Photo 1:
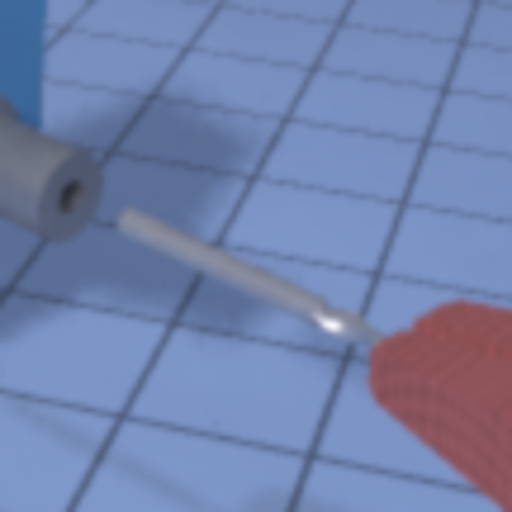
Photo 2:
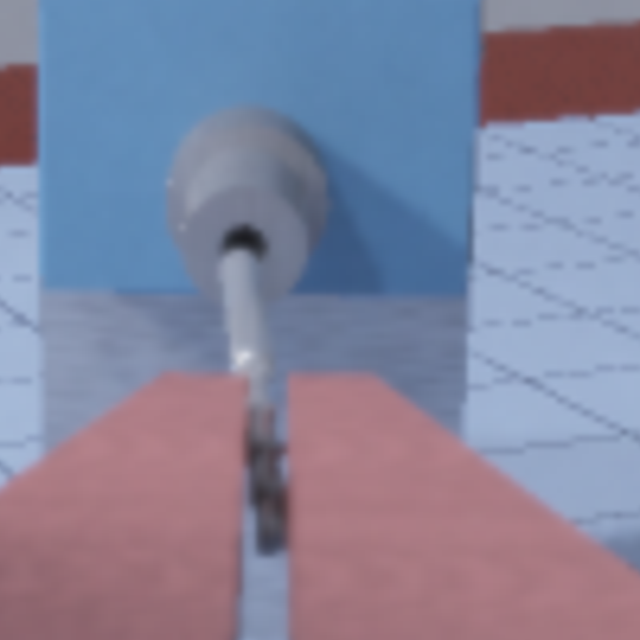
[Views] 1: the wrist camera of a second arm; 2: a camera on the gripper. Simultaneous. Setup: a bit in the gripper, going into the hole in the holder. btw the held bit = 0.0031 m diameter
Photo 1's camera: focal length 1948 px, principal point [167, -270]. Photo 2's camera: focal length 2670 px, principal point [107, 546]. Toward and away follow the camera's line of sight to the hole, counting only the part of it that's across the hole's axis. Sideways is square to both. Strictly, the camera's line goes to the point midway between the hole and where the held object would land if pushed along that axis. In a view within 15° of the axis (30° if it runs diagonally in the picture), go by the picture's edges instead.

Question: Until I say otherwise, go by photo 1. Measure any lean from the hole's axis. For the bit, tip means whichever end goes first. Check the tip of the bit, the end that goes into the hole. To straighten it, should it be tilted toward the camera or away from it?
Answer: Away from it
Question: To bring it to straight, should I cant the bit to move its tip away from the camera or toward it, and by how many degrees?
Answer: Tip away from the camera, 4°
